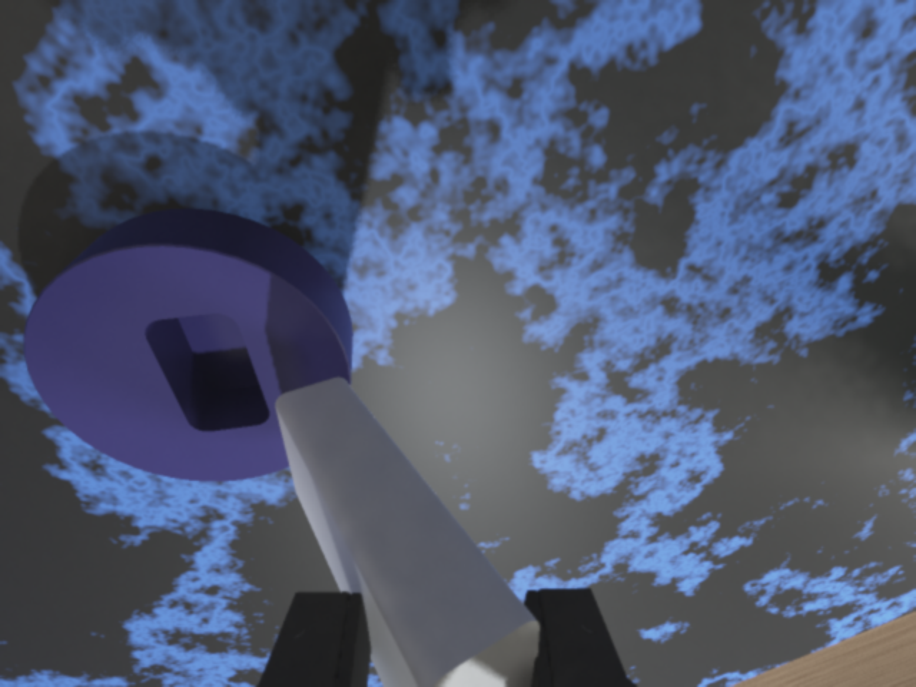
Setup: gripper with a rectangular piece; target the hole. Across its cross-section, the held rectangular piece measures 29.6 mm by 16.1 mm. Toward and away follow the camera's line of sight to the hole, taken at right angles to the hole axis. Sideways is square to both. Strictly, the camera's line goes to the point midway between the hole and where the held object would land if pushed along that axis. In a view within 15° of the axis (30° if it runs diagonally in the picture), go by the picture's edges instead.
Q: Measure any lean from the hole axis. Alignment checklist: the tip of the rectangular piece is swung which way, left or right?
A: left

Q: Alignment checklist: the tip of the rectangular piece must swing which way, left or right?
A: right

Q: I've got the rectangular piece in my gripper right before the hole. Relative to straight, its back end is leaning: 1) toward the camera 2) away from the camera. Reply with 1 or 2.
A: 1

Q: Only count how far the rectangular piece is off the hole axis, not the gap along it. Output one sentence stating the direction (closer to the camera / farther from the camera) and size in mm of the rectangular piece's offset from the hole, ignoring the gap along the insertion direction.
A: The rectangular piece is 2.4 mm farther from the camera.

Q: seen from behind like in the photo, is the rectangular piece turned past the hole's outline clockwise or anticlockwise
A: clockwise

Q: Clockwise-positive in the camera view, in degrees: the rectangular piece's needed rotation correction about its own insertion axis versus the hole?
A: -4°

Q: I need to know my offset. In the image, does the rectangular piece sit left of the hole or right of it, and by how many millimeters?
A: Right of it, 26.5 mm
